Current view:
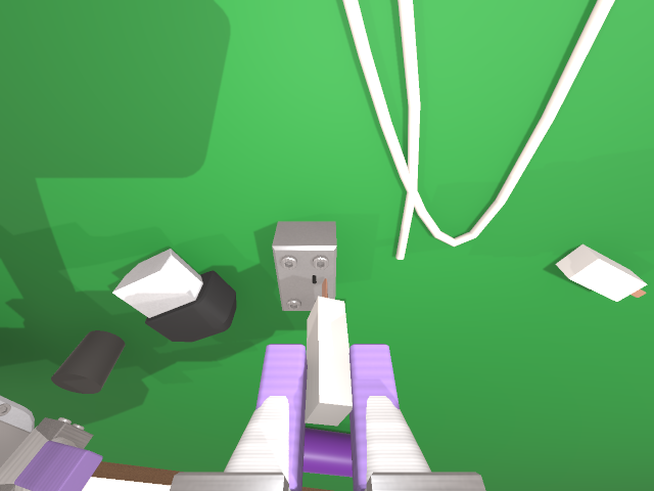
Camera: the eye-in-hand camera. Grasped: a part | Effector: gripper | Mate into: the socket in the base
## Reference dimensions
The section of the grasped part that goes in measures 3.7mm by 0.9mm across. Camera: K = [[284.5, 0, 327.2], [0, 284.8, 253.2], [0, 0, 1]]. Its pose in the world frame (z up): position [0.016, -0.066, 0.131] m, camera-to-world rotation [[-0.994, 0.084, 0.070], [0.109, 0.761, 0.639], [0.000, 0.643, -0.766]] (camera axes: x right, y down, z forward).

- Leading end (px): [324, 282]
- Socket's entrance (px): [314, 279]
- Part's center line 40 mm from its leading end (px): [328, 406]
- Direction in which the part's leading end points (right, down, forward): [-0.03, -0.64, 0.77]
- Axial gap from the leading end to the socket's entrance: 1.4 mm
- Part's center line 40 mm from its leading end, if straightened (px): [322, 407]
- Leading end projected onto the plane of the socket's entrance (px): [324, 279]
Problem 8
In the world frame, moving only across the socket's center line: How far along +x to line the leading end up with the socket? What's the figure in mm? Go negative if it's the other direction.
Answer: +3.5
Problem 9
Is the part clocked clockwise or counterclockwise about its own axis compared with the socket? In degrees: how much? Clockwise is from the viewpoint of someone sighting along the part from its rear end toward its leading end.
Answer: Unclear from this view: somewhere between 28.0 degrees clockwise and 3.0 degrees counterclockwise. A closer look or another angle would help.
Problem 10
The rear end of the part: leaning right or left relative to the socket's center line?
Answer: Right
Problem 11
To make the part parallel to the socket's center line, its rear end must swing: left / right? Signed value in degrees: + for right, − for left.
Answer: -1.9
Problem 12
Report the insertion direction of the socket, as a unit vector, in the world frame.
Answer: [0.00, 0.00, -1.00]
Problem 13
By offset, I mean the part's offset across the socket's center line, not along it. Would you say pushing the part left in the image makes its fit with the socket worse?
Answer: No
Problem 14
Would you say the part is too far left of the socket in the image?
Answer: No
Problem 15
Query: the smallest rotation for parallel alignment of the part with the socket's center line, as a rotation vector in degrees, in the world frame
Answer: [0, 2, 0]
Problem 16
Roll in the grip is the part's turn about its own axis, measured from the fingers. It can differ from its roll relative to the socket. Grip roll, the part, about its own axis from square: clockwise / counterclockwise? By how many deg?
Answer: Can't tell exactly from this view: probably between 28.0 degrees clockwise and 3.0 degrees counterclockwise. A closer look or another angle would help.
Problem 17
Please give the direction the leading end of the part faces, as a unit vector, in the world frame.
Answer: [0.03, 0.00, -1.00]
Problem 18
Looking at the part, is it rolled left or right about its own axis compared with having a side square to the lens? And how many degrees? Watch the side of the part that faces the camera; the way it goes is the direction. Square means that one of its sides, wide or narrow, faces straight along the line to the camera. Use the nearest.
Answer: Unclear from this view: probably between 6.0 degrees left and 26.0 degrees right. A closer look or another angle would help.
